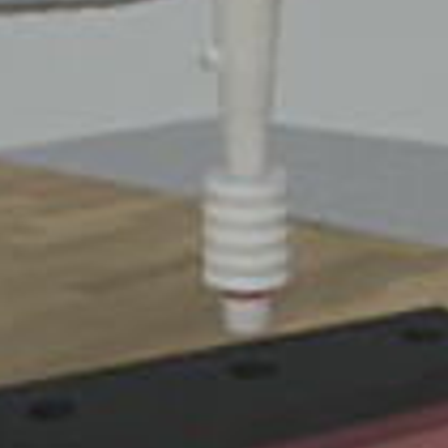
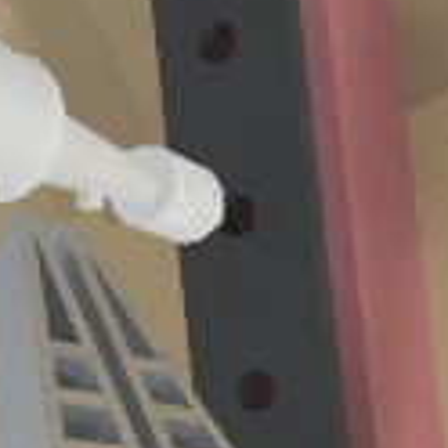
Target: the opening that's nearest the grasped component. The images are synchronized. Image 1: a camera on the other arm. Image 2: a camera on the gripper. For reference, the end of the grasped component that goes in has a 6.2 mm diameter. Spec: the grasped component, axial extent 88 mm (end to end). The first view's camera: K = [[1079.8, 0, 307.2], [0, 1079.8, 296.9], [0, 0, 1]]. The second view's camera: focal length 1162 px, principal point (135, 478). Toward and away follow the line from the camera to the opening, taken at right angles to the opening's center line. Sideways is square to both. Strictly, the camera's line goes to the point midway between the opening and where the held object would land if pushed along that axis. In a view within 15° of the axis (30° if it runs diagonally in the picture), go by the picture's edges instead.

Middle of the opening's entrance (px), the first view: (253, 369)
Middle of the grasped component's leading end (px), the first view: (246, 324)
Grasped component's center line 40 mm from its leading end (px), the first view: (246, 40)
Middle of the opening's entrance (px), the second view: (236, 216)
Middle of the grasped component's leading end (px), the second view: (208, 212)
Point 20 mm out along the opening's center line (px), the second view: (175, 193)
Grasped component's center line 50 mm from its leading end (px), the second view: (34, 141)
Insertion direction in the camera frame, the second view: [0.54, -0.02, 0.84]
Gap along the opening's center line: 6.4 mm
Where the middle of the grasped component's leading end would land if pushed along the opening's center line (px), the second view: (226, 219)
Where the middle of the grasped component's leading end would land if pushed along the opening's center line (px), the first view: (247, 365)
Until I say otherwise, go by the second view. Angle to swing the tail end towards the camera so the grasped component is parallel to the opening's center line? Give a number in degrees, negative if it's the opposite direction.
-3
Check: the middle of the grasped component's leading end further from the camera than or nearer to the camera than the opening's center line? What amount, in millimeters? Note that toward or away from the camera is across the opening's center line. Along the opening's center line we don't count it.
Further, 1.6 mm
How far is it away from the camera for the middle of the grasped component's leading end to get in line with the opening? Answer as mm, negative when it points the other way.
-1.6
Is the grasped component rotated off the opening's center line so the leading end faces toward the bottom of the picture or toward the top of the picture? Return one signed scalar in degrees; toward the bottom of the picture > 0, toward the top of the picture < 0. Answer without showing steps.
1
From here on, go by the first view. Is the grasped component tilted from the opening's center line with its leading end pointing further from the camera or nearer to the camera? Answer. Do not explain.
Further
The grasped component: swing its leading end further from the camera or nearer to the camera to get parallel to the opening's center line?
Nearer
